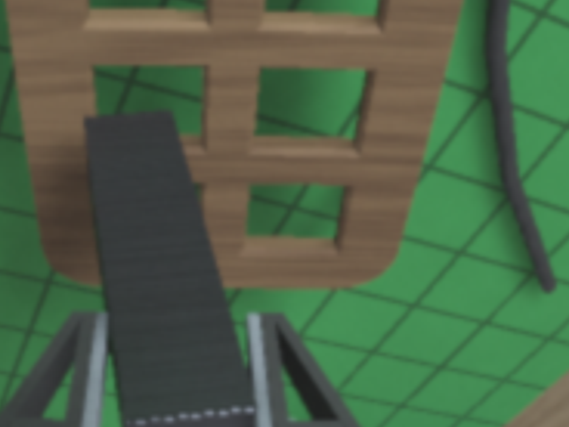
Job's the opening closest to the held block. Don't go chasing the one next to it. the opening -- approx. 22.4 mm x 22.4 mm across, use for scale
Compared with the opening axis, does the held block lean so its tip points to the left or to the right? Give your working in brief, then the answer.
Tip at (129, 150)
50 mm back along its center line: (163, 317)
If it were straight, that would be at (117, 366)
The difference has a component of 43.2 px to the right
At about 6.34 px/mm, that's 43.2 / 6.34 = 6.8 mm
Its back end leans asin(6.8 / 50) = 8° that way, so its tip points to the left
Final answer: left
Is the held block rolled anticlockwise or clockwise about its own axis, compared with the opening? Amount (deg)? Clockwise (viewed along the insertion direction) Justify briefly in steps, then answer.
Across its tip, its midline runs from (86, 154) to (172, 147)
Matched to the opening, that would run from (86, 154) to (172, 147)
So it's rolled about 0°
Final answer: 0 degrees
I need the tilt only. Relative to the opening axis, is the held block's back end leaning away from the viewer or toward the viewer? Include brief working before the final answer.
If it were straight, the held block would be seen about 44° from end-on
It's seen about 31° from end-on
Its back end leans 44 - 31 = 13° toward the viewer, so its tip points away from the viewer
Final answer: toward
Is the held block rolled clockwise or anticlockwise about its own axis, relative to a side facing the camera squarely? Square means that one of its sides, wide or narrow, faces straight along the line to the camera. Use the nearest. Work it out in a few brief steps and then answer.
Across its tip, its midline runs from (86, 154) to (172, 147)
Square to the camera, that would run from (86, 159) to (172, 142)
So it's rolled about 8° clockwise
Final answer: clockwise
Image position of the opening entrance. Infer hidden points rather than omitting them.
(148, 110)
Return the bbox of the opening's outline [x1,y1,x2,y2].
[91, 69, 203, 150]
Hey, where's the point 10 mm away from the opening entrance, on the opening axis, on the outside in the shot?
(146, 144)
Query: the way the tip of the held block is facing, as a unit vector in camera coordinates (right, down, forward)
[-0.15, -0.63, 0.76]
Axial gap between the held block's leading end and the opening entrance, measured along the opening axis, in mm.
14.7 mm
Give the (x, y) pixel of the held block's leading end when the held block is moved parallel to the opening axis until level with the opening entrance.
(132, 101)
